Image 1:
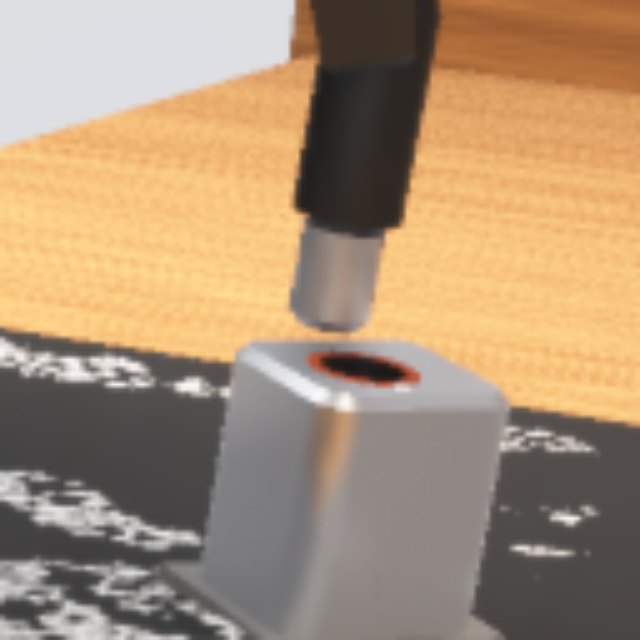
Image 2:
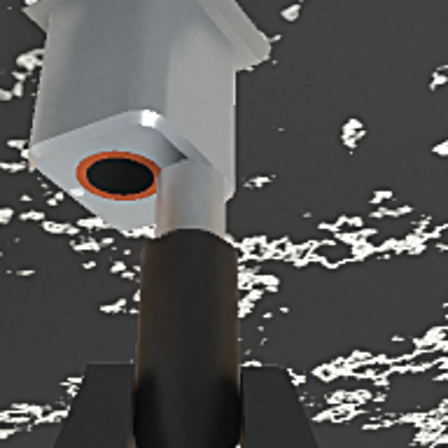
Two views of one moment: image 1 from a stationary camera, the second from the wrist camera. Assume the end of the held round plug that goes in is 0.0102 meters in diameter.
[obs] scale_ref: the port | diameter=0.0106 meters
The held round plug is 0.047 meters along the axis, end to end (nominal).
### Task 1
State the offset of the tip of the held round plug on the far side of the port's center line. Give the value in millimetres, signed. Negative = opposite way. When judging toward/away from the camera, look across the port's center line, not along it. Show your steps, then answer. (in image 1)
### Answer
Image 1: tip at (326,325), port at (363,368)
Image 2: tip at (190,172), port at (120,176)
Let g be the gap along the axis, d the offset away from image 1's camera, and s the offset to the right in image 1
s ≈ -5.2 mm
In image 1 it looks 4.4 mm out along the axis: 0.97 g + 0.26 d = 4.4
In image 2 it looks 10.4 mm across the axis (right is positive): 1.0 d + 0.04 s = 10.4
Solving: g = 1.7 mm, d = 10.6 mm
So: 10.6
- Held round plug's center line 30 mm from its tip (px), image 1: (370,86)
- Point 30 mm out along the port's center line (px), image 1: (405,123)
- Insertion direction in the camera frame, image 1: [-0.15, 0.96, 0.25]
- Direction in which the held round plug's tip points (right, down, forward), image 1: [-0.16, 0.96, 0.23]
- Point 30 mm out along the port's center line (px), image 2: (103,359)
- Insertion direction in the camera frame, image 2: [0.04, -0.82, 0.57]
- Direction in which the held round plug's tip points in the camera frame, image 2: [0.02, -0.83, 0.56]
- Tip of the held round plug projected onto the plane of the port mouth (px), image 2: (191,162)
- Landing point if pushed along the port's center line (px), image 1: (324,339)
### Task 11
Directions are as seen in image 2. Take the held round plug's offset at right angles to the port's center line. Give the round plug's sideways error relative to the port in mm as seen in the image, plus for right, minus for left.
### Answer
+10.7 mm
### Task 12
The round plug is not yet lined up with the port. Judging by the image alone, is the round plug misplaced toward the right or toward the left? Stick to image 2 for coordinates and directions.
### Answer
Toward the right
